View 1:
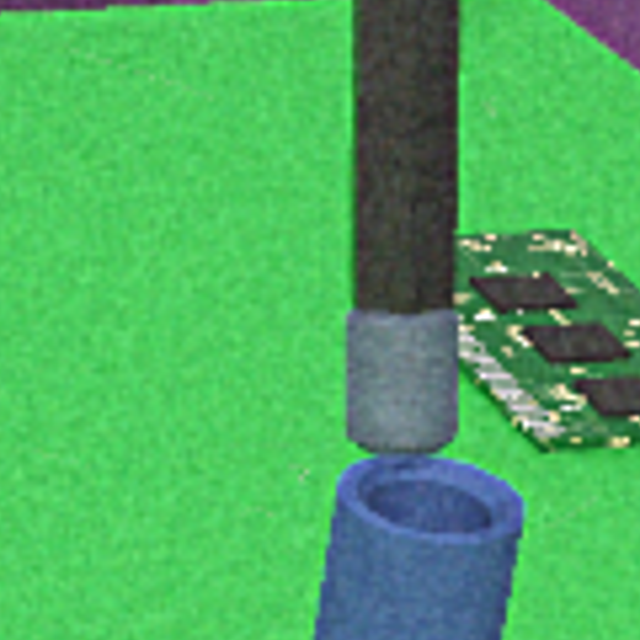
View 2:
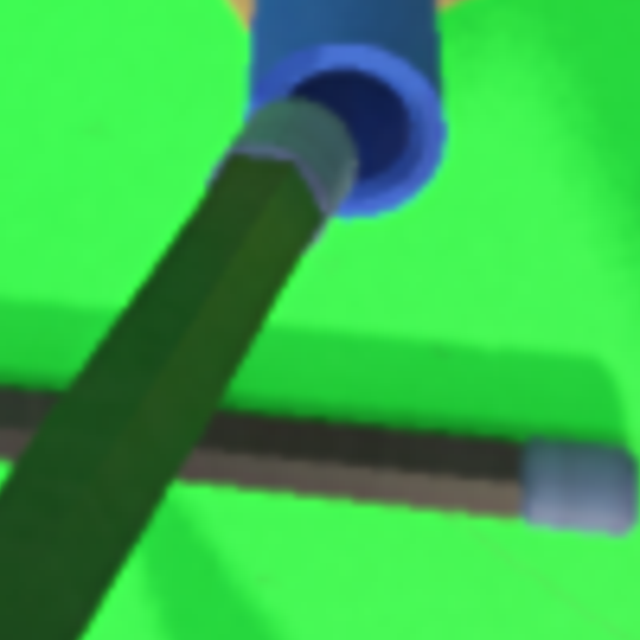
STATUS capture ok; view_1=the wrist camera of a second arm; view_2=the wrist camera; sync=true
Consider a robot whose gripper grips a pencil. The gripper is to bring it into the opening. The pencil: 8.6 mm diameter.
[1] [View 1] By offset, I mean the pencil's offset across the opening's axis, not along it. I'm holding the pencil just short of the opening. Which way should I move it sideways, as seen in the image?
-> Right.

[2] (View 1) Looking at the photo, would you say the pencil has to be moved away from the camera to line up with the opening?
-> No

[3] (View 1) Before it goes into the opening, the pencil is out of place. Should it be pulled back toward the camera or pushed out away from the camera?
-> Pulled back

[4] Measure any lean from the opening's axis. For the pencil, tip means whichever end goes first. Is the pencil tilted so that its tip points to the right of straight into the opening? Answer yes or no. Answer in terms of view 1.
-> yes

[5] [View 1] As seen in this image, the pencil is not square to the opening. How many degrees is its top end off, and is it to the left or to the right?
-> 8 degrees, to the left

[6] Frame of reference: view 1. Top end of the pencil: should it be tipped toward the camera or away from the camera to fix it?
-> toward

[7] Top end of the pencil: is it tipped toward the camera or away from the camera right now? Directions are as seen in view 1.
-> away

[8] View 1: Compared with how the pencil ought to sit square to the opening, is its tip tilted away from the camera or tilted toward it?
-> Toward it
